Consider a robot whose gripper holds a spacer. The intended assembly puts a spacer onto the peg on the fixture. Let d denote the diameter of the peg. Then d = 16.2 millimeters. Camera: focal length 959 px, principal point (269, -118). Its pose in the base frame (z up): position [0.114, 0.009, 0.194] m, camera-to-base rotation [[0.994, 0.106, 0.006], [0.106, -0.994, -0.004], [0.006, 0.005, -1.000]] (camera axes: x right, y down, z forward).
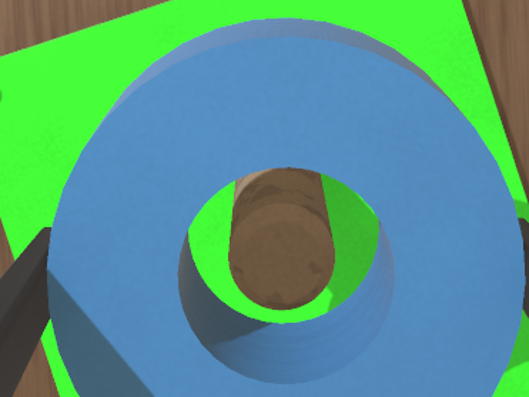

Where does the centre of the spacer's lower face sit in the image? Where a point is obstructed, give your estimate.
(283, 227)
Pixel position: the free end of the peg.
(282, 262)
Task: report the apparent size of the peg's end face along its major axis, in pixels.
82 px
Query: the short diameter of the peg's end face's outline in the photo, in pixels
81 px
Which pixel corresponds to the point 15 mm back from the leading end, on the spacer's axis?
(286, 271)
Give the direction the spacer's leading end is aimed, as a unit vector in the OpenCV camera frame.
[-0.01, 0.00, 1.00]
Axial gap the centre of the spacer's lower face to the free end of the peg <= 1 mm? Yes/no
No
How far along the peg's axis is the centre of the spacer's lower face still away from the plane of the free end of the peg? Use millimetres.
7.1 mm
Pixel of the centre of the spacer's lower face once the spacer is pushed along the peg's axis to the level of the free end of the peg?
(282, 210)
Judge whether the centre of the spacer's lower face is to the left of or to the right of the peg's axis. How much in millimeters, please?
Right, 0.5 mm
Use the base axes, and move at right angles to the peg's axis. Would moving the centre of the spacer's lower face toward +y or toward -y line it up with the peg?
-y
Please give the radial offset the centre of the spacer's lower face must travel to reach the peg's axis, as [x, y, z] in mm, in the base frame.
[0.7, -7.7, 0.0]
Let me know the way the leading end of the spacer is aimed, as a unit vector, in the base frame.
[0.00, 0.00, -1.00]
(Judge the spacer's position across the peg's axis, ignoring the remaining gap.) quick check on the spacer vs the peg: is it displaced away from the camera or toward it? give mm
toward the camera, 7.7 mm
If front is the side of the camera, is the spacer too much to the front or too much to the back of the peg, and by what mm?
Too much to the front, 7.7 mm.
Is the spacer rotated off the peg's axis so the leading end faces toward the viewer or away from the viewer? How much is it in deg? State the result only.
0°
